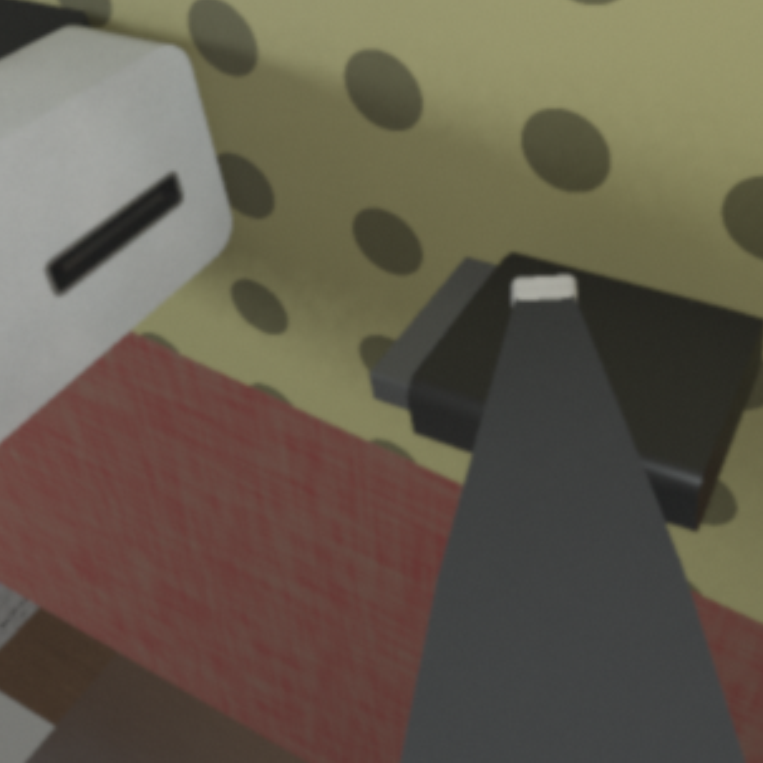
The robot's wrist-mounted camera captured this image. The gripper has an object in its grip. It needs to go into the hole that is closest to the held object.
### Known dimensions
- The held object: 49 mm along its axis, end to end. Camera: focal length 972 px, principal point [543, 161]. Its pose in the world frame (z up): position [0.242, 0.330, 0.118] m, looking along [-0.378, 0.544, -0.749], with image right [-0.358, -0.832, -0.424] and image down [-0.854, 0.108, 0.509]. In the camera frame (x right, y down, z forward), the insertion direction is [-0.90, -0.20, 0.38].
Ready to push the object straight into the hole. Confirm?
Yes. It's lined up and straight, so push it straight in.
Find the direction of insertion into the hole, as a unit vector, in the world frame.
[0.35, 0.94, 0.00]
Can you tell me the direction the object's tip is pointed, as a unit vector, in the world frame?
[0.35, 0.94, 0.00]
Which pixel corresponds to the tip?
[422, 323]
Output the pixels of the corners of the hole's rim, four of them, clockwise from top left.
[47, 266], [173, 173], [181, 199], [58, 294]
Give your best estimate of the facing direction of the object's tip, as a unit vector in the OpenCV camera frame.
[-0.91, -0.20, 0.37]
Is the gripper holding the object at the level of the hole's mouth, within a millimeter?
no
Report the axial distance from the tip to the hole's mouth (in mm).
63.3
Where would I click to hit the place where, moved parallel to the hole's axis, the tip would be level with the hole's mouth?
[120, 230]
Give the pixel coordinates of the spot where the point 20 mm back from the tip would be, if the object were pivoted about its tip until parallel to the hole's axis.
[538, 358]
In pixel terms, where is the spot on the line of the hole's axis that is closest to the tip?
[421, 323]
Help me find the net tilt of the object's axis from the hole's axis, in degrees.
0
